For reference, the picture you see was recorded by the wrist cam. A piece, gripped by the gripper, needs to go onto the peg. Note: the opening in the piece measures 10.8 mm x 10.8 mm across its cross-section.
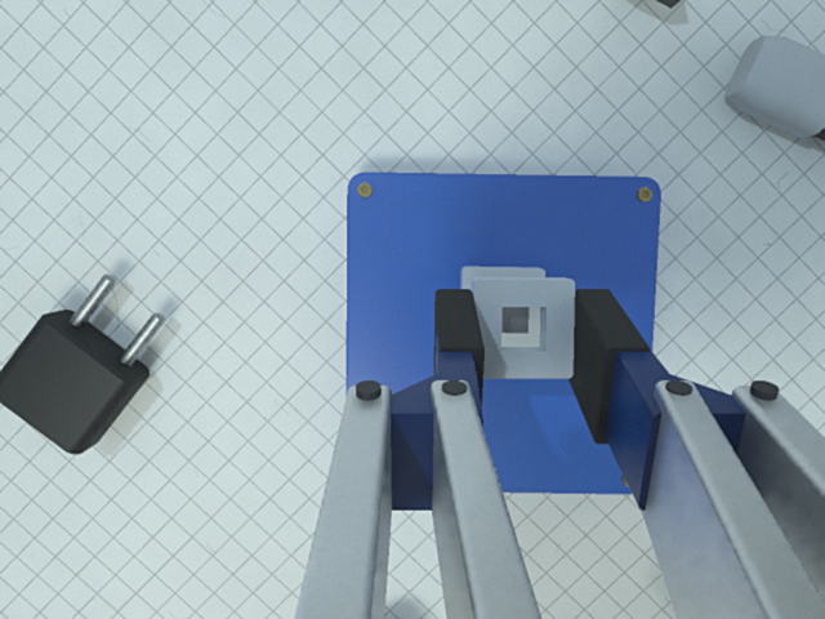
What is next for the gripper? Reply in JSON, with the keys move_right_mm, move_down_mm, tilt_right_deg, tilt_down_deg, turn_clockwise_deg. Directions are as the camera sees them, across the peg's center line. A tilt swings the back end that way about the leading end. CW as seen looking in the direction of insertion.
{"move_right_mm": 0.0, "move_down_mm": -0.8, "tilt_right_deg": -2, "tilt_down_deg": 2, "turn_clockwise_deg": 1}
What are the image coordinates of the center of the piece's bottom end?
(518, 325)
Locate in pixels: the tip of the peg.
(514, 319)
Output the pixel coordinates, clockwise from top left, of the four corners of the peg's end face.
(501, 305), (529, 305), (528, 333), (500, 332)
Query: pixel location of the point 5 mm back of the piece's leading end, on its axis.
(522, 327)
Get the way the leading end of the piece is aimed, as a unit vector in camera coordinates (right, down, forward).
[-0.03, -0.09, 1.00]
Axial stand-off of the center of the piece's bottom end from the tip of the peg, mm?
Hard to tell when looking along the axis: probably 0 to 15 mm. A look from the side would help.
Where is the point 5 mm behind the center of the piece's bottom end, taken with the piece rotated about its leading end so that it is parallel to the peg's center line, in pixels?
(521, 328)
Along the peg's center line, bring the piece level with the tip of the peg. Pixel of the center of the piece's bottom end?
(514, 322)
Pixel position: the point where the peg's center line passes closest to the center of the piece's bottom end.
(518, 322)
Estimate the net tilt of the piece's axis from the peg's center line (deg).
2 degrees
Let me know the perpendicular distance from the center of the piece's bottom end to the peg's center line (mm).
0.8 mm
